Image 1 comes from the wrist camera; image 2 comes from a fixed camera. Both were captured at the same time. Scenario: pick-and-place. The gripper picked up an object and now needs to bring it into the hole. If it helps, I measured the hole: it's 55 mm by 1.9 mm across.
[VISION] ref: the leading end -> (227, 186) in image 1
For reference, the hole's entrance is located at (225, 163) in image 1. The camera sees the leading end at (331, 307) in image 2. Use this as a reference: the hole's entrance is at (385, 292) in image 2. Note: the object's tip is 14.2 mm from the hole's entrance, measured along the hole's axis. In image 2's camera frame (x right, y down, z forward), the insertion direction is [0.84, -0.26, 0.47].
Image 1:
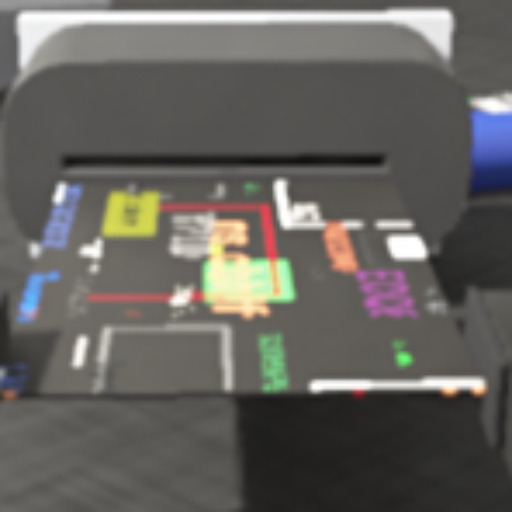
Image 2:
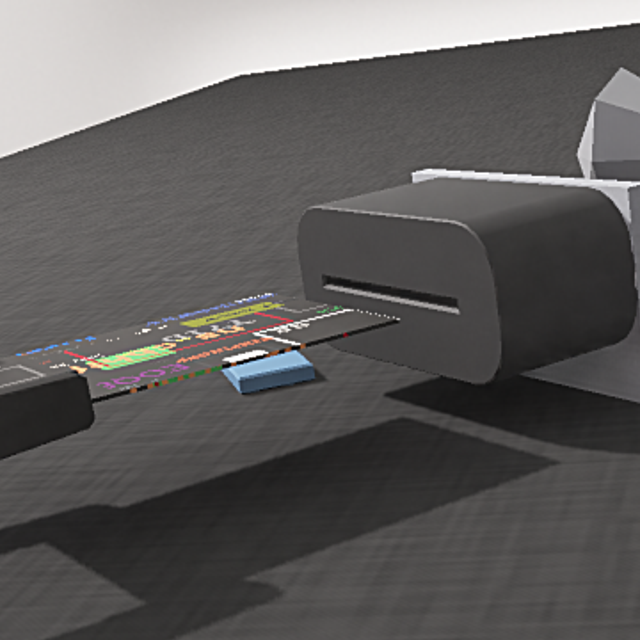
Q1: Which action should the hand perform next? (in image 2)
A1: It's lined up and straight, so guide it straight in.
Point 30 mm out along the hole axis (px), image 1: (226, 216)
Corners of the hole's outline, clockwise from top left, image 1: (67, 159), (382, 157), (382, 168), (68, 170)
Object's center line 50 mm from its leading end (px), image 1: (233, 286)
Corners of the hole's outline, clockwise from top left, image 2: (324, 277), (454, 301), (455, 309), (325, 285)
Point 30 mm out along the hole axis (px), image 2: (267, 324)
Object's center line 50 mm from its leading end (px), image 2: (121, 359)
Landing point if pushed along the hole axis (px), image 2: (386, 292)
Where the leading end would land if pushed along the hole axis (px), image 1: (227, 163)

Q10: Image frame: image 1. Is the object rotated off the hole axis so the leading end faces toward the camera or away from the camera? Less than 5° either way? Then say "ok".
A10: ok
